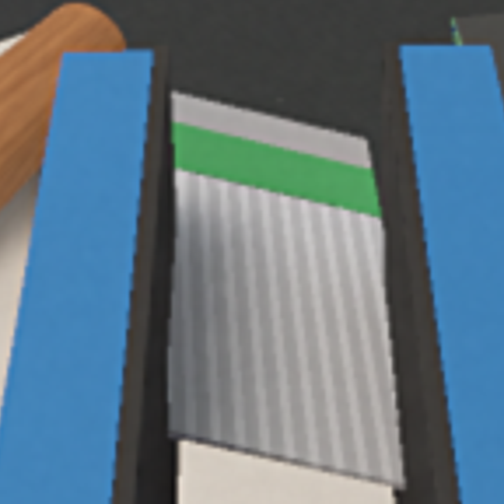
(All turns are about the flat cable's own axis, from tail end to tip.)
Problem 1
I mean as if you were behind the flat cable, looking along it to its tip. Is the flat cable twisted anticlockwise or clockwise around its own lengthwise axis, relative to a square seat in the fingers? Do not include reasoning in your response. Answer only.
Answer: Clockwise
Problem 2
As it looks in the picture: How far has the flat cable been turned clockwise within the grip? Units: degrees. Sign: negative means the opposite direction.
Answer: 18
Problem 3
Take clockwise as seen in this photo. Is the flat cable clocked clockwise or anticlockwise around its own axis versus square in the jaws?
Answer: Clockwise
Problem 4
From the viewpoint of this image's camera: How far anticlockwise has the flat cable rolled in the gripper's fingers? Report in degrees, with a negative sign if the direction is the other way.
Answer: -18
